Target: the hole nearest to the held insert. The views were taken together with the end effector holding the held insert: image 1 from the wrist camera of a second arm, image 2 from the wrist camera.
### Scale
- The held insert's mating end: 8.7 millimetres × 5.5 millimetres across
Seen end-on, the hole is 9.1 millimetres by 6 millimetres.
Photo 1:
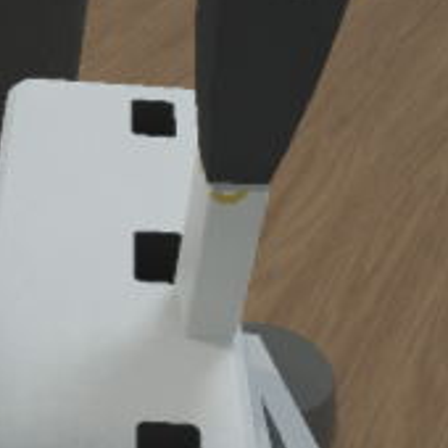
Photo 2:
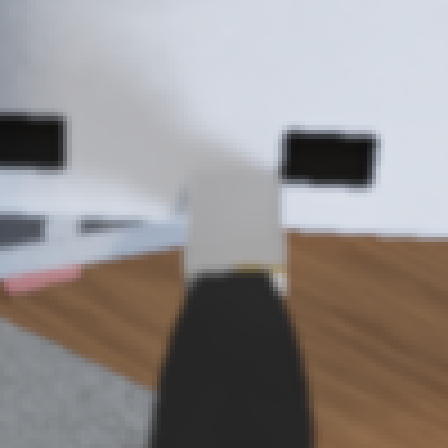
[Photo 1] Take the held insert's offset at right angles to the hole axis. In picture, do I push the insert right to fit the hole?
No

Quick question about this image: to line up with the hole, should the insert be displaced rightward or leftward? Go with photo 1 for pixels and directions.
It should be displaced leftward.

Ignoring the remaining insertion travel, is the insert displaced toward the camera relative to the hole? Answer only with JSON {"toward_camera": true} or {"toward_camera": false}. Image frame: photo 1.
{"toward_camera": true}

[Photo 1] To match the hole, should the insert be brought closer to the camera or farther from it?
Farther

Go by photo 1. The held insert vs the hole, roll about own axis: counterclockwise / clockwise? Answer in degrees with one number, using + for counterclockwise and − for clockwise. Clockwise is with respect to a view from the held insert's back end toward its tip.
5

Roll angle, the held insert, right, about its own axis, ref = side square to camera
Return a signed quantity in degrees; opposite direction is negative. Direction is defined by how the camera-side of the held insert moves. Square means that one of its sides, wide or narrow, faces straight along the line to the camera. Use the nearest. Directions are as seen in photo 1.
16
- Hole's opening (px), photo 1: (159, 256)
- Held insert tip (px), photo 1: (205, 309)
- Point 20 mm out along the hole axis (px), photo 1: (181, 99)
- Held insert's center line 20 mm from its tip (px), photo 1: (236, 148)
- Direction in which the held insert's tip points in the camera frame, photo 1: [-0.07, 0.78, 0.62]
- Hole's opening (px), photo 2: (328, 159)
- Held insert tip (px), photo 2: (235, 197)
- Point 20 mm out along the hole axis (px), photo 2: (338, 269)
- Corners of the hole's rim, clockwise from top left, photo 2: (282, 127), (381, 133), (374, 190), (276, 185)
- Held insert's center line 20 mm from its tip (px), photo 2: (234, 312)
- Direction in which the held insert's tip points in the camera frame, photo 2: [0.03, -0.56, 0.83]
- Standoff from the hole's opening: 0.2 mm
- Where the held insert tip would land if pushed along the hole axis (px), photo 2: (235, 196)
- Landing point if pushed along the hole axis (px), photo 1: (204, 310)

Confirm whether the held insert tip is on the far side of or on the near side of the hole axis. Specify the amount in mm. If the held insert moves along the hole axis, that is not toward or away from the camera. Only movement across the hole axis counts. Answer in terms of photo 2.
3.4 mm to the far side

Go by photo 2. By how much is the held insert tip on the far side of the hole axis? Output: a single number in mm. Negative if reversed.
3.4
